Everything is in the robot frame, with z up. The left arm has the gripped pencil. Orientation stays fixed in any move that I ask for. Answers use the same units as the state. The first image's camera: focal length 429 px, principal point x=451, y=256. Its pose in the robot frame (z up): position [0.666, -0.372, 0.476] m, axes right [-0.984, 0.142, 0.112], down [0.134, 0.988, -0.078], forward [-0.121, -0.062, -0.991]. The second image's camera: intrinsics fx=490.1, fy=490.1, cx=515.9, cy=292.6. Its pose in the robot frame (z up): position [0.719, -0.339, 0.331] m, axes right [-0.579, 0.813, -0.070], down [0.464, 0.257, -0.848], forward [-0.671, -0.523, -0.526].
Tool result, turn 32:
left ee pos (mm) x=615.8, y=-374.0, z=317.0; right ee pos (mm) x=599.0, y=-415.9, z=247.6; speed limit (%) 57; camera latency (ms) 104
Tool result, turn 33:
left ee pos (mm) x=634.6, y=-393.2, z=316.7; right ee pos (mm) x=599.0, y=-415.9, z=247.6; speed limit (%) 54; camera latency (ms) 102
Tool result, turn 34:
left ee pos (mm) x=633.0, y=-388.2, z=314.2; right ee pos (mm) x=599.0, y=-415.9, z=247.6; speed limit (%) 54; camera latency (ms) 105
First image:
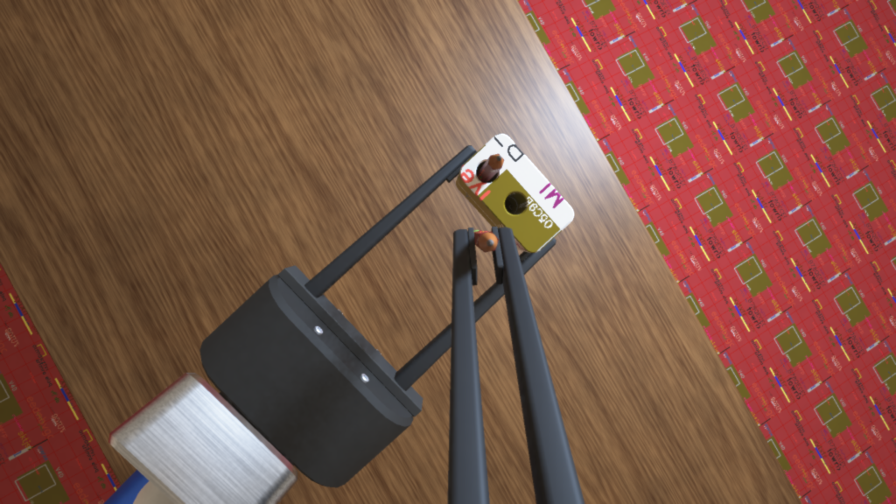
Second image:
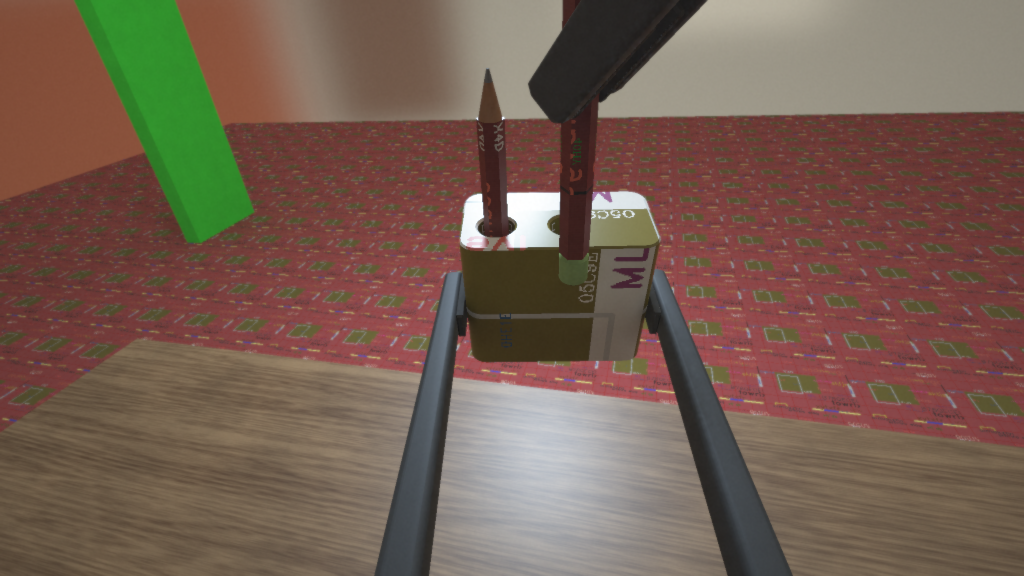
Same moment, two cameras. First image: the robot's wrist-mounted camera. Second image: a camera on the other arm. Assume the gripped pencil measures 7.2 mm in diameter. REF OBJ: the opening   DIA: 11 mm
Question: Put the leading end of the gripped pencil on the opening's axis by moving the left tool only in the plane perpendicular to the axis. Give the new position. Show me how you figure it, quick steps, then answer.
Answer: Now at x=633.0, y=-388.2, z=314.2
Move by x=-21.1, y=-13.6, z=3.8
x: 633.0 - 21.1 = 611.9
y: -388.2 - 13.6 = -401.8
z: 314.2 + 3.8 = 318.0
Final answer: x=611.9, y=-401.8, z=318.0
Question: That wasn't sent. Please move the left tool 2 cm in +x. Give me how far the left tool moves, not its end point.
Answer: x=20.0, y=0.0, z=0.0
